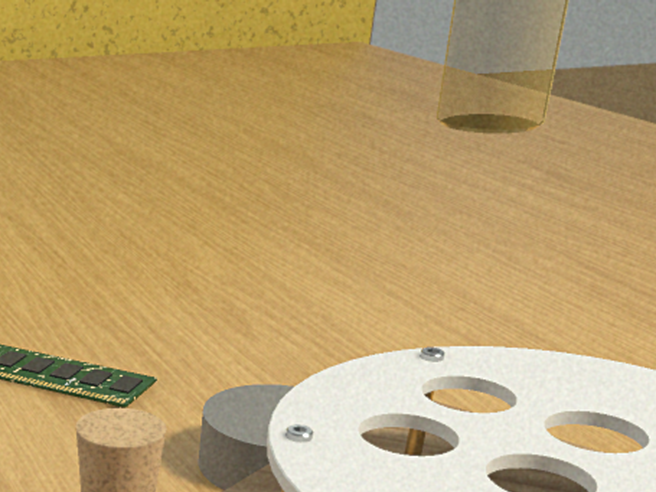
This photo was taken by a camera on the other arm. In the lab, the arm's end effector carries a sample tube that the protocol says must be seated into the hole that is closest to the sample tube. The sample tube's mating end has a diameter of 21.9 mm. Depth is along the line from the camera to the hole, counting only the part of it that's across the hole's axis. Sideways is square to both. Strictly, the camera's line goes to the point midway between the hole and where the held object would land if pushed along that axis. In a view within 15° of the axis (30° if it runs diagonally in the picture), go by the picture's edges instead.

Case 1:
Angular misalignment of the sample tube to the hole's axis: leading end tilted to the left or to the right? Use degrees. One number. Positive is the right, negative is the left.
1

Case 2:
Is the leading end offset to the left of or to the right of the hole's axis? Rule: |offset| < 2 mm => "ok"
Right

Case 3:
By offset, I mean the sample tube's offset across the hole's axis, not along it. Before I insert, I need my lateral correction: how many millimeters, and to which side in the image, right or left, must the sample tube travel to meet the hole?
4 mm, left

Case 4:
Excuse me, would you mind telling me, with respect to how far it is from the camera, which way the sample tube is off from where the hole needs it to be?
Too near the camera
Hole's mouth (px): [408, 434]
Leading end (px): [488, 123]
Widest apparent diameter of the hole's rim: 102 px
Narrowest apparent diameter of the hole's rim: 41 px
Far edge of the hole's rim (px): [412, 414]
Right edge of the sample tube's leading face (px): [538, 125]
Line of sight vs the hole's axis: 65°
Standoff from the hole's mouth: 76 mm
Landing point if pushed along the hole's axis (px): [425, 440]
